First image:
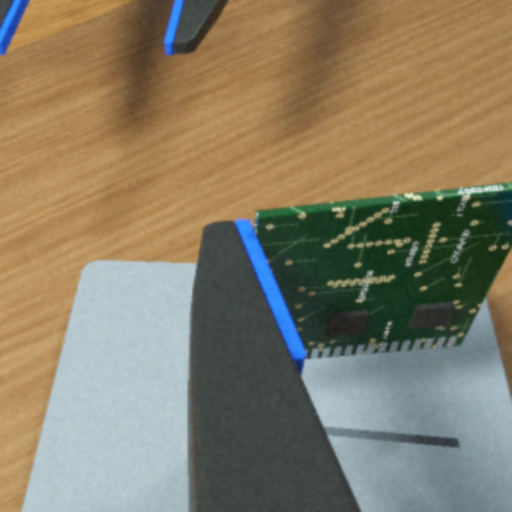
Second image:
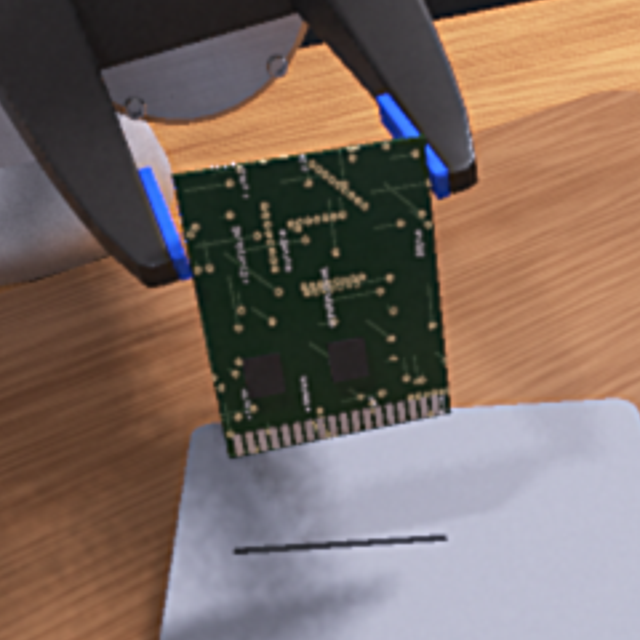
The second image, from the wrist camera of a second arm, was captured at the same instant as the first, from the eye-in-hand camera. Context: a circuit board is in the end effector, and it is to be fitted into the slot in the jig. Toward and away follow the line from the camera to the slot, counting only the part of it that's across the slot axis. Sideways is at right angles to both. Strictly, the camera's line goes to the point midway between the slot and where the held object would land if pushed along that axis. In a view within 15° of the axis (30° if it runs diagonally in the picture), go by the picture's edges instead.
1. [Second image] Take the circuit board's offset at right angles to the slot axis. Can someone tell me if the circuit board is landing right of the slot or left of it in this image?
It's landing right of it.

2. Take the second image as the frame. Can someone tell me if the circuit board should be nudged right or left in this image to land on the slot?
It should be nudged left.

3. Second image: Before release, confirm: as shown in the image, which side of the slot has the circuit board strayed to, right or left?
Right

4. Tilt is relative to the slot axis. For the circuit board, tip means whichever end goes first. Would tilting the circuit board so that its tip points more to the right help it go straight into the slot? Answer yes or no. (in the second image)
no

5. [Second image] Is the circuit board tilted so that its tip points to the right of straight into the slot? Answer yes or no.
yes

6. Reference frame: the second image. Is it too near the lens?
Yes

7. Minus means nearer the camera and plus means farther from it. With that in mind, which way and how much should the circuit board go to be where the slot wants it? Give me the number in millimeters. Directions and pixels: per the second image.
+1.3 mm

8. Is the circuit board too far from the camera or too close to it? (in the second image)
Too close to the camera, by 1.3 mm.

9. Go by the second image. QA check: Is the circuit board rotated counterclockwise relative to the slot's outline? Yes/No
Yes

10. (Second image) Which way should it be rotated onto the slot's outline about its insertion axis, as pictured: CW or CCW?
CW

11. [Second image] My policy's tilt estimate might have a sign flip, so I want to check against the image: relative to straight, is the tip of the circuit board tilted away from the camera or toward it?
The tip is tilted toward the camera.
